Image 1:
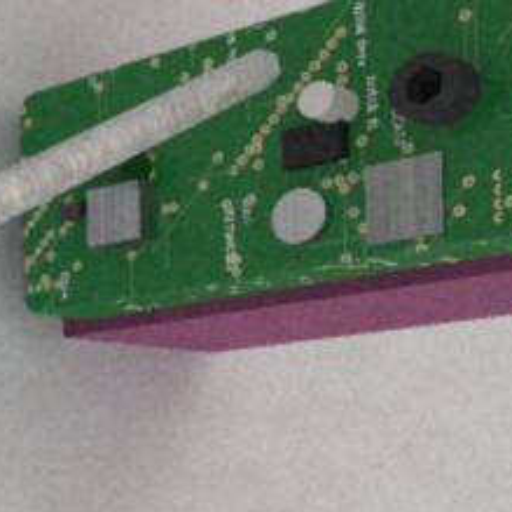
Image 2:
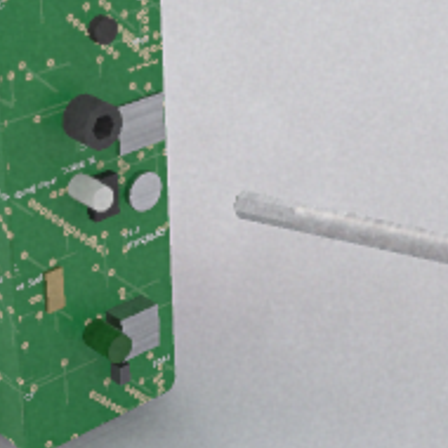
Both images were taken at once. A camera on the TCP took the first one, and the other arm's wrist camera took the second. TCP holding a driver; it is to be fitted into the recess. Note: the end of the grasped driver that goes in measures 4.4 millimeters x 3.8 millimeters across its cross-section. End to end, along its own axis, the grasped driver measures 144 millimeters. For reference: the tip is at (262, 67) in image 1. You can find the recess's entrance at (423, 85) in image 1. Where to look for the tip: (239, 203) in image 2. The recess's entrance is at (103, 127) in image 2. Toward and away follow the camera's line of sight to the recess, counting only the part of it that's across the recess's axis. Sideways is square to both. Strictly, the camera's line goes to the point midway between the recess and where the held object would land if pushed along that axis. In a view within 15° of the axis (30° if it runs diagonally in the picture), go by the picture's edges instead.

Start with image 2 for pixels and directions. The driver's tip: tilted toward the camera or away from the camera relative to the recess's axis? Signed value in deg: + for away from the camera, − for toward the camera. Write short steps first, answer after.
If it were straight, the driver would be seen about 48° from end-on
It's seen about 68° from end-on
Its back end leans 68 - 48 = 20° away from the camera, so its tip points toward the camera
=> -20

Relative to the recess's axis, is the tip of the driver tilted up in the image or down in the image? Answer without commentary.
down

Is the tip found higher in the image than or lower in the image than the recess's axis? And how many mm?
lower, 1.7 mm

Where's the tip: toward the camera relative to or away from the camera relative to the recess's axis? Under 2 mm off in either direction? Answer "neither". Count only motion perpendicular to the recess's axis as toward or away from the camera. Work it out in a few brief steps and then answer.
Image 2: tip at (239, 203), recess at (103, 127)
Image 1: tip at (262, 67), recess at (423, 85)
Let g be the gap along the axis, d the offset away from image 2's camera, and s the offset downward in image 2
s ≈ 1.7 mm
In image 2 it looks 24.2 mm out along the axis: 0.68 g + 0.74 d = 24.2
In image 1 it looks 3.9 mm across the axis (down is positive): 1.0 d - 0.05 s = 3.9
Solving: g = 31.3 mm, d = 4.0 mm
=> away
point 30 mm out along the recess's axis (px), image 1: (302, 41)
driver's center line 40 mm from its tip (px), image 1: (65, 165)
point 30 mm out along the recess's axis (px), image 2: (221, 183)
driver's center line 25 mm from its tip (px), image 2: (392, 236)
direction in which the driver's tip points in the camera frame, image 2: [-0.88, -0.13, 0.45]
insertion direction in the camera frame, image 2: [-0.63, -0.22, 0.75]
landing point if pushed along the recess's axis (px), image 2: (114, 143)
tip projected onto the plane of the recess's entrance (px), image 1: (392, 110)

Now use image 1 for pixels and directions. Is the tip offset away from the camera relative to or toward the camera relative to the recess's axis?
away

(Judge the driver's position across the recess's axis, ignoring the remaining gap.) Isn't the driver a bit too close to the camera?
No

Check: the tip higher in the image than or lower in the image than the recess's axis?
lower

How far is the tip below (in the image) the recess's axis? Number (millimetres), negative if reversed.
3.8
